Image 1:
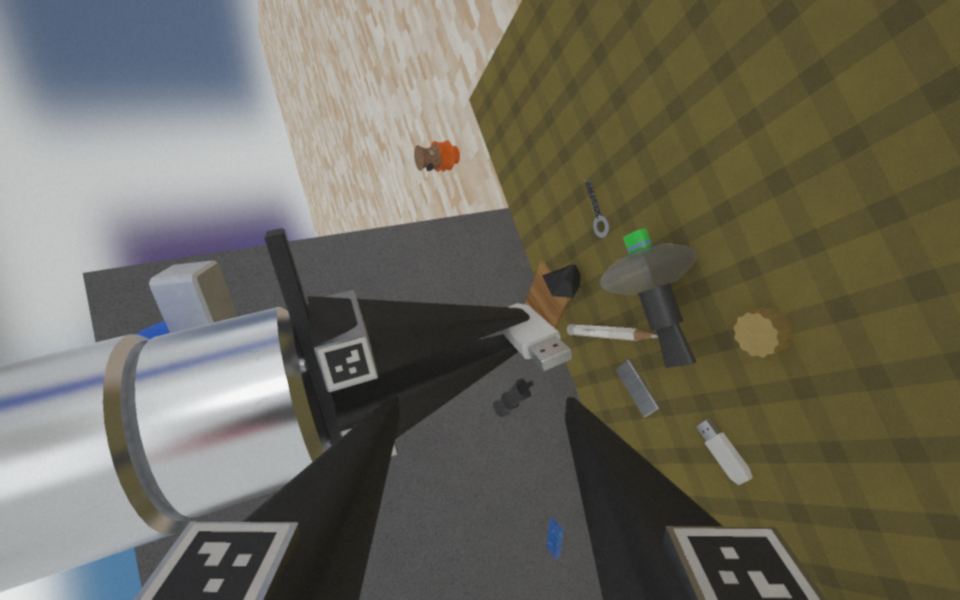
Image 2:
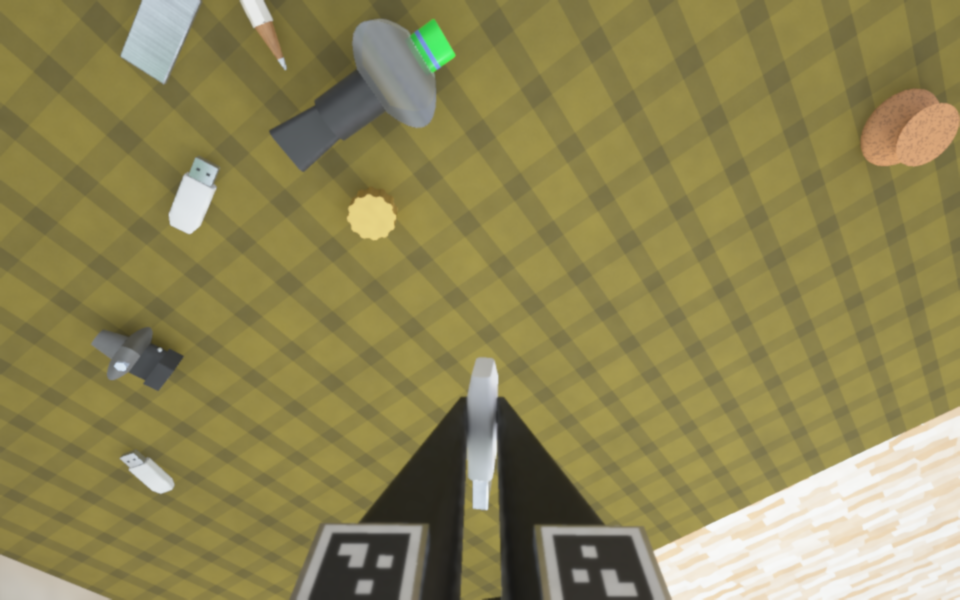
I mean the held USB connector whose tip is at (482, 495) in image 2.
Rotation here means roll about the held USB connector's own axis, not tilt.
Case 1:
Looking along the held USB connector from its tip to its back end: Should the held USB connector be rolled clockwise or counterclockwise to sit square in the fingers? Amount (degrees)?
Clockwise, 6.8°
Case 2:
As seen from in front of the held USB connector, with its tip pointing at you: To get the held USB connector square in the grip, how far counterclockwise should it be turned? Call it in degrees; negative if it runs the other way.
-6.8
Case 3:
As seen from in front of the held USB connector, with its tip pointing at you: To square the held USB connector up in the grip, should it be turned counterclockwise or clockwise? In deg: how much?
Clockwise, 6.8°
